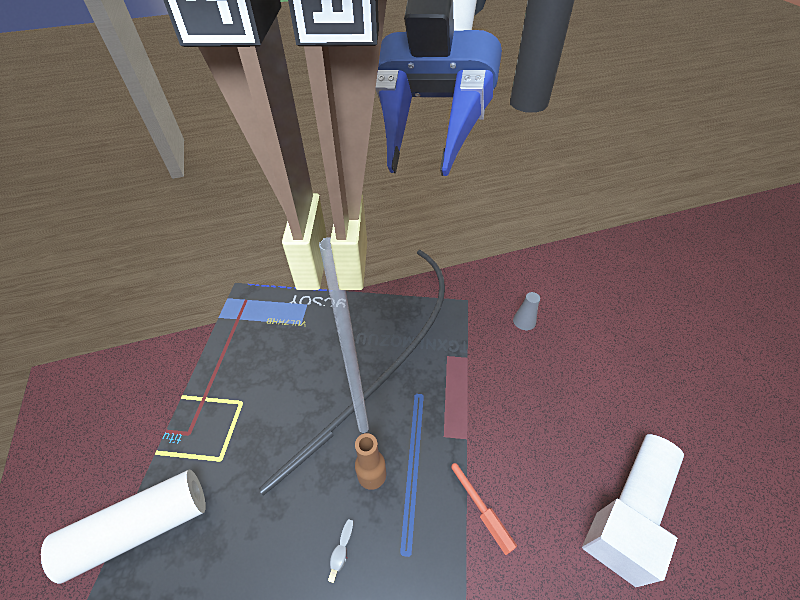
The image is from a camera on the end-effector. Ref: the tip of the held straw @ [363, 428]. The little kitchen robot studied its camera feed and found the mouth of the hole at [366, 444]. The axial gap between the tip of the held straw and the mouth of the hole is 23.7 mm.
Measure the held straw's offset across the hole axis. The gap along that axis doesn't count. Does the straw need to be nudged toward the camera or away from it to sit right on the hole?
Toward it

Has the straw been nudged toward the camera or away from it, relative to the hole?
Away from it
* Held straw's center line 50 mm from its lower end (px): [356, 391]
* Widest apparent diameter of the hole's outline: 15 px
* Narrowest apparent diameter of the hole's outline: 14 px
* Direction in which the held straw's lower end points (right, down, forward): [0.01, 0.63, 0.78]
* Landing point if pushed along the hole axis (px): [366, 441]
